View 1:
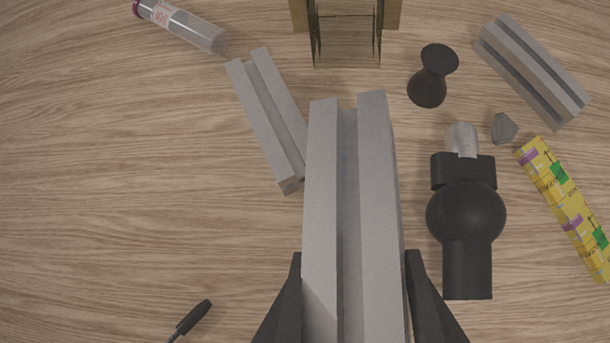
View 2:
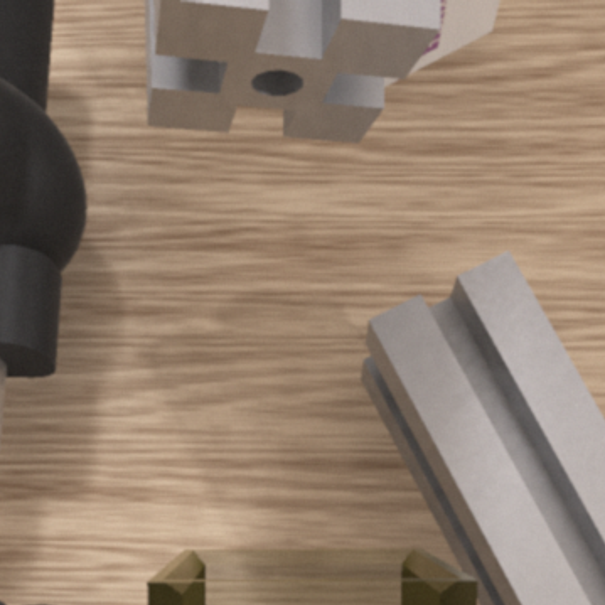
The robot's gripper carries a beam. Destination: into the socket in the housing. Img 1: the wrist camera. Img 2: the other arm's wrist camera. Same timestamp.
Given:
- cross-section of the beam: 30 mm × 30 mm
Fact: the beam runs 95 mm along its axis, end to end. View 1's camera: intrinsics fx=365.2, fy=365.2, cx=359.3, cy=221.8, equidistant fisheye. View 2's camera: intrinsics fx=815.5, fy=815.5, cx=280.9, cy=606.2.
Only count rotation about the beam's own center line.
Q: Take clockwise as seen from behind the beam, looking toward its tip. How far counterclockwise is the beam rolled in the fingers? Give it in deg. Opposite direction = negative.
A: 11
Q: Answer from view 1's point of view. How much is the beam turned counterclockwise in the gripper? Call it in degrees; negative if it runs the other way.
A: 11
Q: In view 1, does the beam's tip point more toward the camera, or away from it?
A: away
